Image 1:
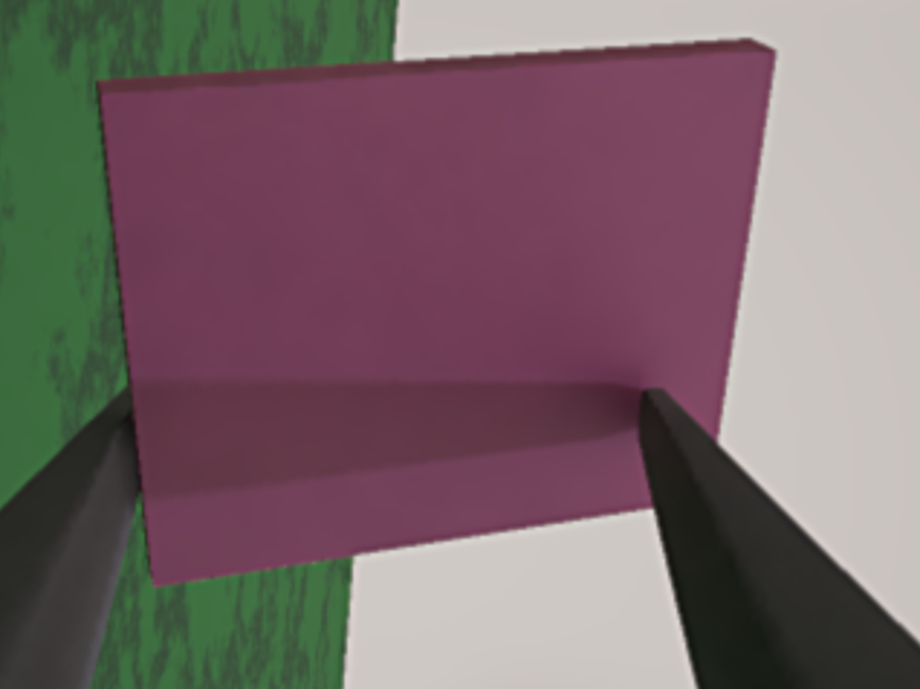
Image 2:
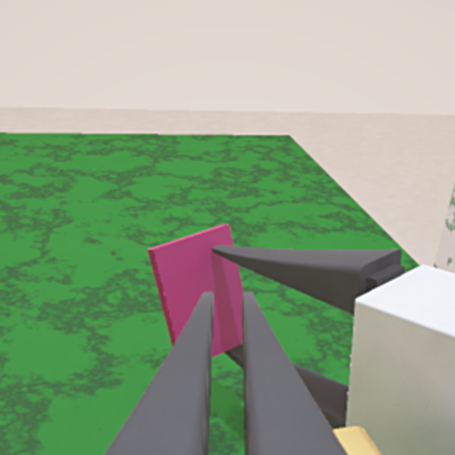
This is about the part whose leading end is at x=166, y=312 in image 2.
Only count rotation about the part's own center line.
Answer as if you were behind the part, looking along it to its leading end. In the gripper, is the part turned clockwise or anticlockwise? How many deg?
Clockwise, 16°

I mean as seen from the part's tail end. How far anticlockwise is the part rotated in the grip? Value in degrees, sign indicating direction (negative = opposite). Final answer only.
-16

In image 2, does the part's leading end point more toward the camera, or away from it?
Toward

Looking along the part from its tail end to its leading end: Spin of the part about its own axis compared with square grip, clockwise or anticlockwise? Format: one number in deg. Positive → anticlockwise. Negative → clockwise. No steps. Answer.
-16

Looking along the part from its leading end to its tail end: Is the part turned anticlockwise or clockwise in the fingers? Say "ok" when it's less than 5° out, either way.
Anticlockwise
